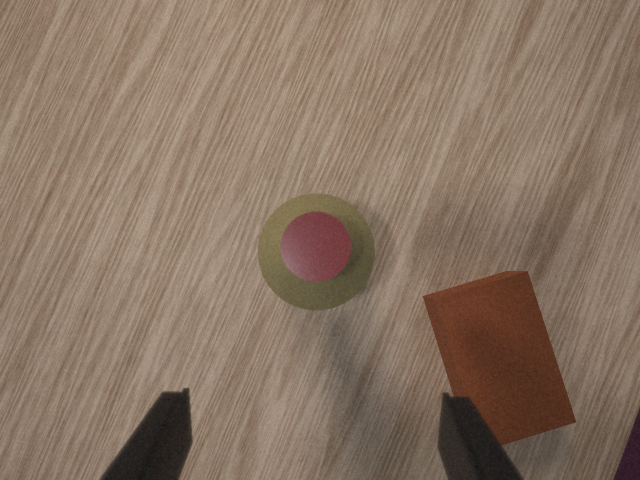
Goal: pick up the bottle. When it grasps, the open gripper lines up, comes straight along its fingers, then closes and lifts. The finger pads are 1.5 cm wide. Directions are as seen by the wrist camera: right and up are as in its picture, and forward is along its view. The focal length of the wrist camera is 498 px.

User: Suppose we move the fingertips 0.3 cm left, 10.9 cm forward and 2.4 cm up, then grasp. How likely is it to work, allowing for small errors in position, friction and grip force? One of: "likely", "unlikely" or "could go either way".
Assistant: could go either way

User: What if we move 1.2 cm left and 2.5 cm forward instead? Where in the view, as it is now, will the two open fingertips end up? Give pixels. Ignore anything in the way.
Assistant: (172, 384) and (376, 387)

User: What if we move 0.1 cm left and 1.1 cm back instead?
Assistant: (171, 433) and (446, 438)
